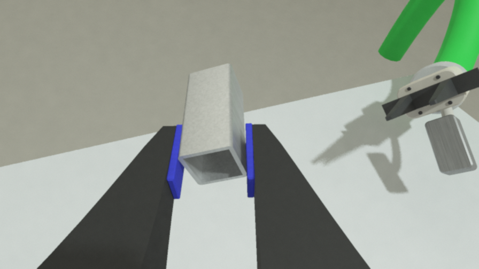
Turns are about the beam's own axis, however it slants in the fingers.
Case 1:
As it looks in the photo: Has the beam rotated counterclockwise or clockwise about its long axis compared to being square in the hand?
Counterclockwise
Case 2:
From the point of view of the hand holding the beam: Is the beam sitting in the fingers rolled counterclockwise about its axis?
Yes
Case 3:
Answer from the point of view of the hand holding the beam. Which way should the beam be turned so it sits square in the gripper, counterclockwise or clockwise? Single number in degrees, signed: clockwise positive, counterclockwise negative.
16
